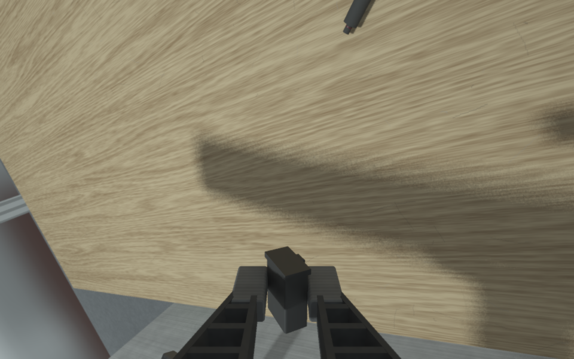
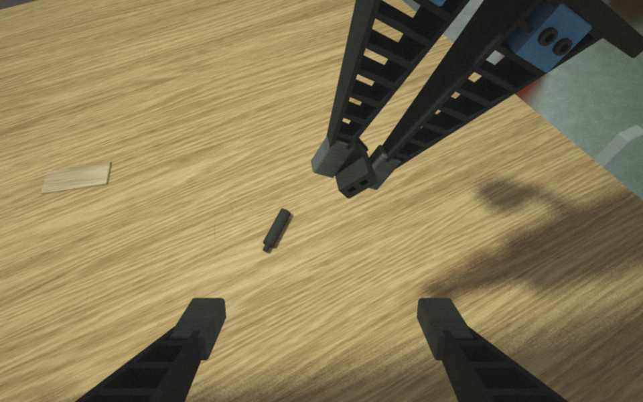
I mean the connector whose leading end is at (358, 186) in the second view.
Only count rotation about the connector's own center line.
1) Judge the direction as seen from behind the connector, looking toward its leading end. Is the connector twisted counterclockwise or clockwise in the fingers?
Counterclockwise

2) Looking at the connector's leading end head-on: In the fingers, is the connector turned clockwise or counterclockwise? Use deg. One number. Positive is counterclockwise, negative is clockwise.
-26

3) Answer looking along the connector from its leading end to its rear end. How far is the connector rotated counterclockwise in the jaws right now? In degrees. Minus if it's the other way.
-26

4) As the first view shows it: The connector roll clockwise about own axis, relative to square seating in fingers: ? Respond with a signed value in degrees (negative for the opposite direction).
-26

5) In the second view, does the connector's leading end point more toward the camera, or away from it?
Toward
